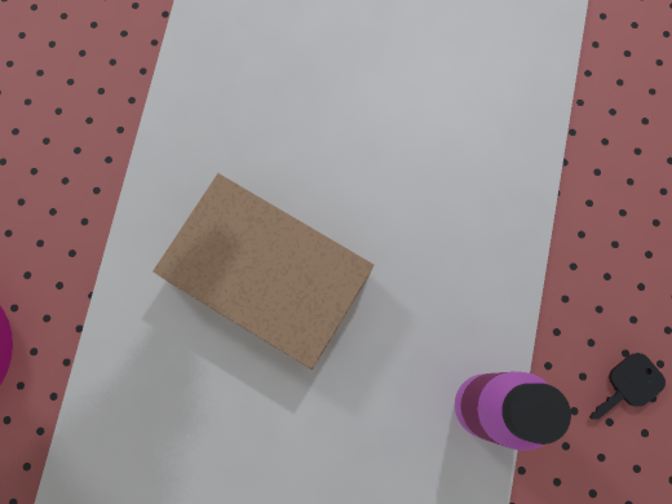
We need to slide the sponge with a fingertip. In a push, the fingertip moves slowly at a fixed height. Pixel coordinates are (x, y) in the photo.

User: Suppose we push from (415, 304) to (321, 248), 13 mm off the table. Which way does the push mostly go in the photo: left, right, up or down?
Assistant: left

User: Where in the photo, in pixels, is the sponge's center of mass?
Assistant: (266, 273)

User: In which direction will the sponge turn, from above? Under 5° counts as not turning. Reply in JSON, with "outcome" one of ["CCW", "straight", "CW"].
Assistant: {"outcome": "CCW"}
